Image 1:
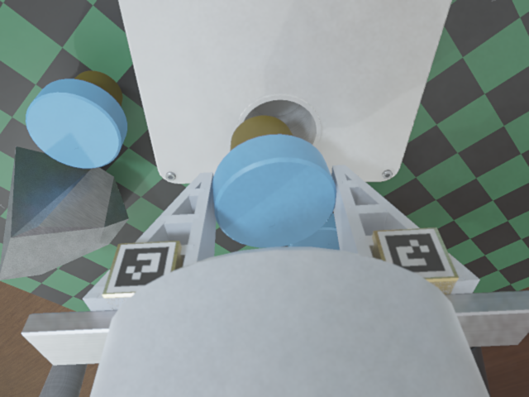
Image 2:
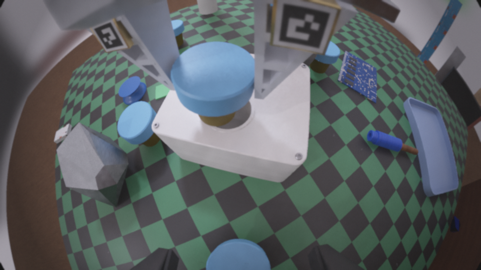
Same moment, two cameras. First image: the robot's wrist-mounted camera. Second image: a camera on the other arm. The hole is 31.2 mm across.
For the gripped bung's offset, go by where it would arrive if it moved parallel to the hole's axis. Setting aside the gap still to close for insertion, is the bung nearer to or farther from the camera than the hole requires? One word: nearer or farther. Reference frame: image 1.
farther

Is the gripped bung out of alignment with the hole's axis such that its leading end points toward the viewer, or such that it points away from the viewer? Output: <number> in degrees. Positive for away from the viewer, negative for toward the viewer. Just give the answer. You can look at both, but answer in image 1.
0

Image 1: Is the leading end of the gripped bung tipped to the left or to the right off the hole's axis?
Left

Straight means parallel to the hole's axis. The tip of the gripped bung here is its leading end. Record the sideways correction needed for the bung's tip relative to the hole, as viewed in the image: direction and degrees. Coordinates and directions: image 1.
Right, 7°
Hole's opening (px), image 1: (278, 133)
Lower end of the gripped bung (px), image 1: (261, 142)
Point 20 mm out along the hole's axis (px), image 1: (281, 163)
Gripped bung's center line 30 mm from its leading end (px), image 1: (272, 190)
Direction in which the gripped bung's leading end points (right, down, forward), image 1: [-0.14, -0.68, 0.72]
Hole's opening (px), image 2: (228, 108)
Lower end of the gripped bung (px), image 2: (216, 109)
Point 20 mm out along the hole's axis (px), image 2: (225, 89)
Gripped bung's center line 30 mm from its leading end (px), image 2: (214, 78)
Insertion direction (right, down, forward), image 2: [0.04, 0.44, 0.90]
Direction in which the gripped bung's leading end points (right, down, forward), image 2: [-0.08, 0.42, 0.90]
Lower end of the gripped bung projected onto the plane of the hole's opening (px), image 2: (217, 110)
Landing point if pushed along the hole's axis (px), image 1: (261, 140)

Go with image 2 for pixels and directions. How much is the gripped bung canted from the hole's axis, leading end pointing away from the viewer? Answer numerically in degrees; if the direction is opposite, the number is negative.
3

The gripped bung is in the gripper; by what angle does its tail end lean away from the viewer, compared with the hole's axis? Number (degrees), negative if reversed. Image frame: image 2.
-3
